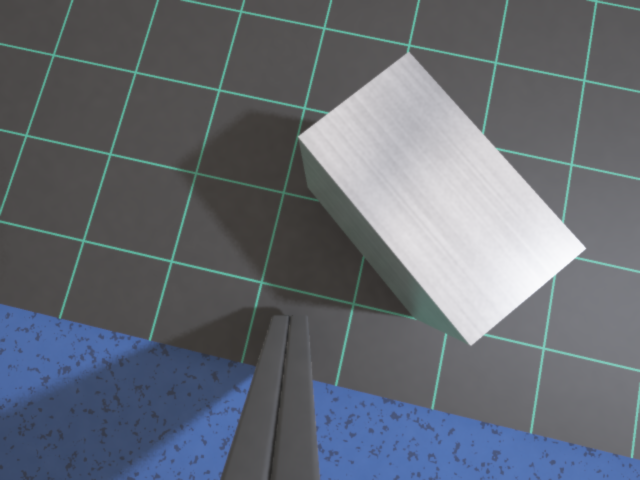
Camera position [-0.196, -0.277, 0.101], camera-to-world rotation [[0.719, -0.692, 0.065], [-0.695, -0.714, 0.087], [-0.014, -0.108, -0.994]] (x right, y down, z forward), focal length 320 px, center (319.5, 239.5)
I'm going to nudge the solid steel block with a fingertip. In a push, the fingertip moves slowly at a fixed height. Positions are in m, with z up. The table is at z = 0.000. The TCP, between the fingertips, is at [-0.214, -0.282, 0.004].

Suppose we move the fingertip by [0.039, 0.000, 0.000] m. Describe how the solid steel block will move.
It slides along with almost no turn.

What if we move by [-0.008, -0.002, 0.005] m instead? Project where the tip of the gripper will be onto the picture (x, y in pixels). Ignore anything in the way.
[272, 357]

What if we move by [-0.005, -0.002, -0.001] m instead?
[284, 344]
